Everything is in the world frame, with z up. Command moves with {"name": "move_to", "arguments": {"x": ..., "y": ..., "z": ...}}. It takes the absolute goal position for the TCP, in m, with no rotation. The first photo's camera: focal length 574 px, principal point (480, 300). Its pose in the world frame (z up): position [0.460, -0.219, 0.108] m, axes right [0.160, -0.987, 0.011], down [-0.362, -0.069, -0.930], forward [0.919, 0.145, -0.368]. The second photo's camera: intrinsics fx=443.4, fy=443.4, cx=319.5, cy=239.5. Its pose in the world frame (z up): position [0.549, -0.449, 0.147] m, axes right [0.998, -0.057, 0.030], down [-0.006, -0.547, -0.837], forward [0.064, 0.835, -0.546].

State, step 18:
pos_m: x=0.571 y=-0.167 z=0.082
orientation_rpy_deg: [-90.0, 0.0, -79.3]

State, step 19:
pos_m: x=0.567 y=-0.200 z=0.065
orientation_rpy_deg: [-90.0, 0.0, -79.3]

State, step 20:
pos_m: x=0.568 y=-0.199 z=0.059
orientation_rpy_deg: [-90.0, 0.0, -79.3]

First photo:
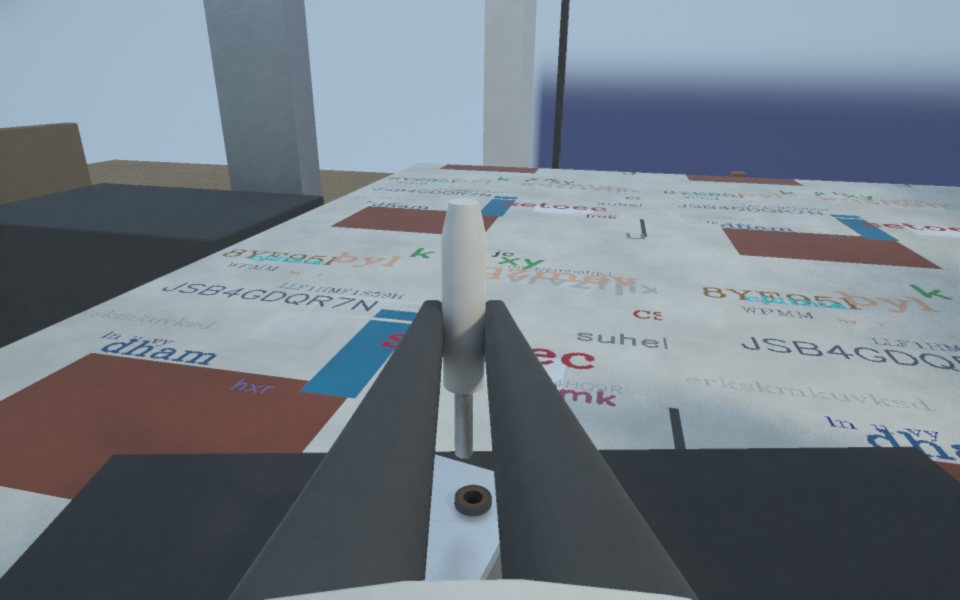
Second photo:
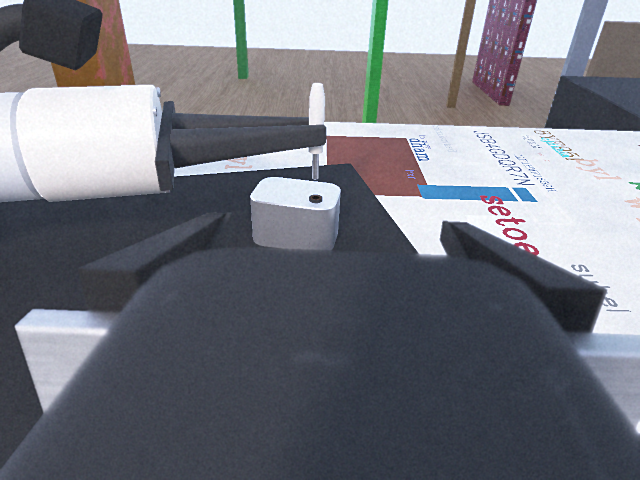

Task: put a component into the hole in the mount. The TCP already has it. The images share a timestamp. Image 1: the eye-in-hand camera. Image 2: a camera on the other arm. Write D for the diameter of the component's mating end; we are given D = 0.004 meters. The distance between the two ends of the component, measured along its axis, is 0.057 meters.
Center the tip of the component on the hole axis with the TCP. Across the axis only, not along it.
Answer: {"name": "move_to", "arguments": {"x": 0.569, "y": -0.201, "z": 0.059}}
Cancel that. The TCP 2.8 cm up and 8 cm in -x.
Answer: {"name": "move_to", "arguments": {"x": 0.488, "y": -0.199, "z": 0.087}}
